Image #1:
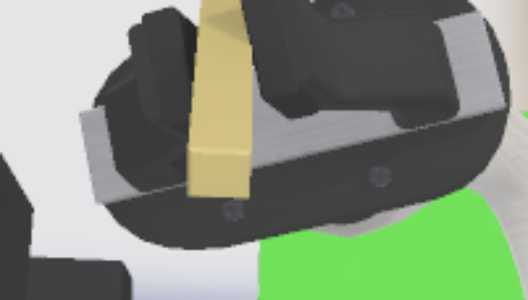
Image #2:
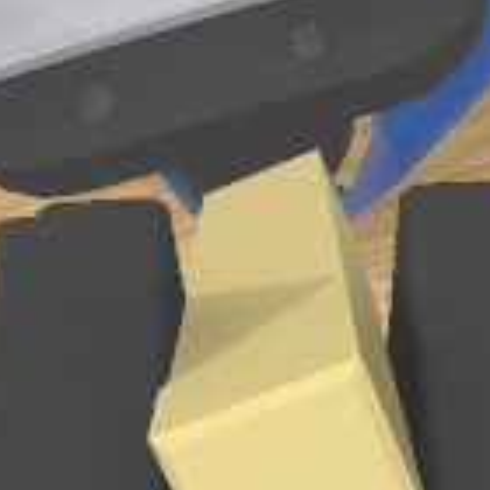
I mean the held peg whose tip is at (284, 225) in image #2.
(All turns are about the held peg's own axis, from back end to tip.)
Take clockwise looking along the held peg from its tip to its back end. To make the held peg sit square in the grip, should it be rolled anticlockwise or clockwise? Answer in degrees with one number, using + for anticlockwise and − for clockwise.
20
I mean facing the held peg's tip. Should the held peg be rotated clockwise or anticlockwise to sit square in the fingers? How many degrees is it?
20° anticlockwise
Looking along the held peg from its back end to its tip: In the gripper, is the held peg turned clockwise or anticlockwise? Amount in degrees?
20° anticlockwise
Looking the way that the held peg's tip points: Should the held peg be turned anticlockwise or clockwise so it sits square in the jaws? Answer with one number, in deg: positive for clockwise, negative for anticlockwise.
20
